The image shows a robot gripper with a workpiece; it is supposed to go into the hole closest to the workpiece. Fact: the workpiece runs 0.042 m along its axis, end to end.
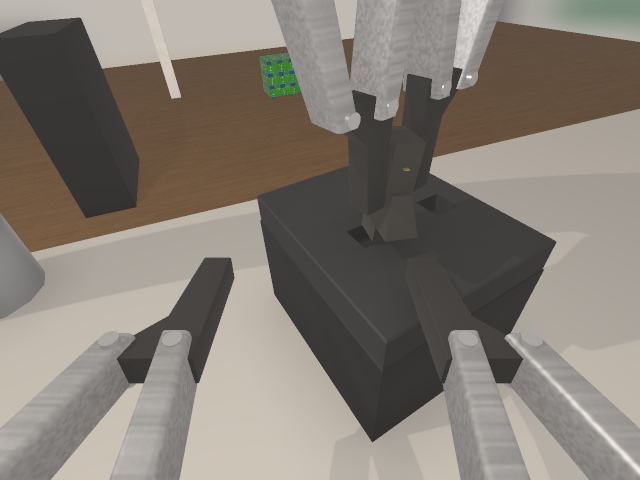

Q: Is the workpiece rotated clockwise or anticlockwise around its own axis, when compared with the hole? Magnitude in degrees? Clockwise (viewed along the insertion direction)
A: 15° clockwise

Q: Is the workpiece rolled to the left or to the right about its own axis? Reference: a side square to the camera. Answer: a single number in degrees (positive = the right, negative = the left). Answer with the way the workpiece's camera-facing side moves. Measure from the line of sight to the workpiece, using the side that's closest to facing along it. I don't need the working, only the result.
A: 31

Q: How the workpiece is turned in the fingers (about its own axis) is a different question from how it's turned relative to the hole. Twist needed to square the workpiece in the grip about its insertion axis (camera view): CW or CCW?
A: CCW

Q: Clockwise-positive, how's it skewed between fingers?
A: +23°

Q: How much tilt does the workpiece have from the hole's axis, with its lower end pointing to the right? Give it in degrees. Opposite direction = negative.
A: -6

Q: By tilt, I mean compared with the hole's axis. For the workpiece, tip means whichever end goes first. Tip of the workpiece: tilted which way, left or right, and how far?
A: 6° to the left
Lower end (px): (380, 231)
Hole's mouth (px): (368, 234)
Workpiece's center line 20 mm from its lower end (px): (389, 190)
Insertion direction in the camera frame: [0.04, 0.77, 0.64]
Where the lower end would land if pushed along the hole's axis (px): (379, 234)
